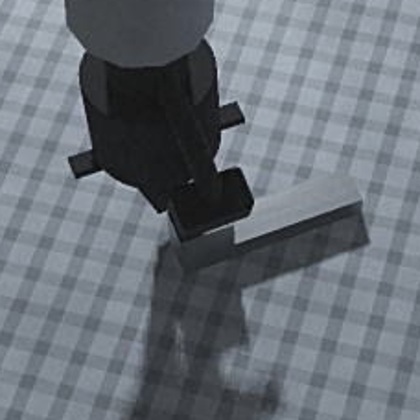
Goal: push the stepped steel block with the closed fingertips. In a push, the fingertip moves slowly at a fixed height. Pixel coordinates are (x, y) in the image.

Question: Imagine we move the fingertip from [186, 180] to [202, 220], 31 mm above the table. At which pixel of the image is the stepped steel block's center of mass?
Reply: [247, 222]

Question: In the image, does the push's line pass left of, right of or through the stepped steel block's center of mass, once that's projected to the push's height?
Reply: Left of it

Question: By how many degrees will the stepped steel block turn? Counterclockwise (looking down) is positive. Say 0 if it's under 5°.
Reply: 16
